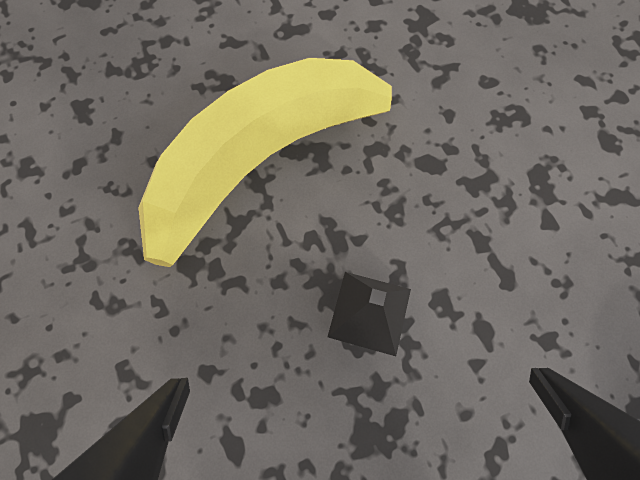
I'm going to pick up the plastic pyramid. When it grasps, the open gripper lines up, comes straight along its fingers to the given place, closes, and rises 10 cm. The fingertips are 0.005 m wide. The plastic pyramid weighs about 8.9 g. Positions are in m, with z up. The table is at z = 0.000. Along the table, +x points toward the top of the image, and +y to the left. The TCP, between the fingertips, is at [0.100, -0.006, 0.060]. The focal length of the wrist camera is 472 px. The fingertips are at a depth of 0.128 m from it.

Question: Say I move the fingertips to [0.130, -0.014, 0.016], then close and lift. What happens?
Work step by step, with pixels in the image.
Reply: Open fingertips: [248, 305] and [489, 298]
Their height above the table: 0.016 m
Way in: clear.
The fingers overlap it by 0.012 m from their tips.
Width at the pads: 0.017 m
Once gripped, the pads press on it about 25° from head-on.
Weight: about 8.9 g
Center of mass: [371, 308]
The pads can hold that.
Answer: It's held firmly, and lifts cleanly.
